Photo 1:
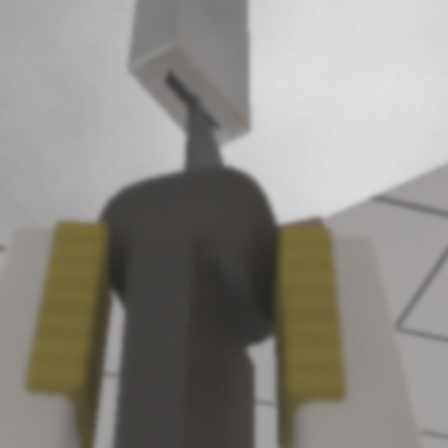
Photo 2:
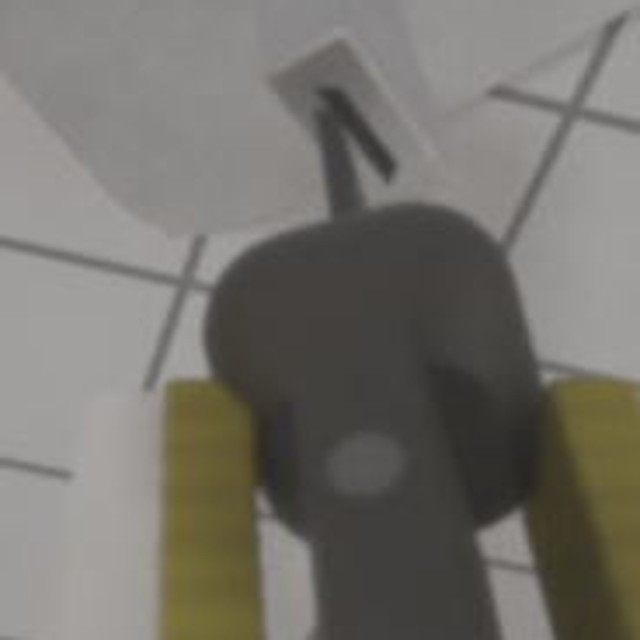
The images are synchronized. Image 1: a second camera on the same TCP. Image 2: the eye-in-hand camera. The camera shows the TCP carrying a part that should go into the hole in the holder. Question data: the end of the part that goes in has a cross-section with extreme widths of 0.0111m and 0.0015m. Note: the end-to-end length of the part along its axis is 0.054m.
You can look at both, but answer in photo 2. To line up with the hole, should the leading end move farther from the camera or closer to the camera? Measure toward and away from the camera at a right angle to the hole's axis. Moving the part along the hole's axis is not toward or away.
farther

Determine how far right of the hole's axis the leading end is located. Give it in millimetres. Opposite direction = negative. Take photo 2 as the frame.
-2

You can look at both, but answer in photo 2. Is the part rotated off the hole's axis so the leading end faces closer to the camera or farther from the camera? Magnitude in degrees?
closer, 2 degrees

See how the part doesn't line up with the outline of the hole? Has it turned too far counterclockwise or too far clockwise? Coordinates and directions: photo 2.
clockwise

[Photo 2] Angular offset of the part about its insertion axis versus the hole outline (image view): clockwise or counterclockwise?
clockwise
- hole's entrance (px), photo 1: [190, 102]
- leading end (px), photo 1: [204, 126]
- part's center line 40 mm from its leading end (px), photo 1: [193, 385]
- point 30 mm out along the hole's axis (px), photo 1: [181, 279]
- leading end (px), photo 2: [342, 158]
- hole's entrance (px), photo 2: [361, 132]
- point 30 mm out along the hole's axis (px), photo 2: [413, 396]
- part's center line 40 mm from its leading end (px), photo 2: [418, 607]
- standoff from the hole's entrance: 4 mm
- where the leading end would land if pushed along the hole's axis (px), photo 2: [337, 128]
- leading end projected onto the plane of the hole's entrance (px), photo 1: [205, 105]

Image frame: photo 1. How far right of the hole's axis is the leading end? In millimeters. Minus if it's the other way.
2

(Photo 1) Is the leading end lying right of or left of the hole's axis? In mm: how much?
right, 2 mm
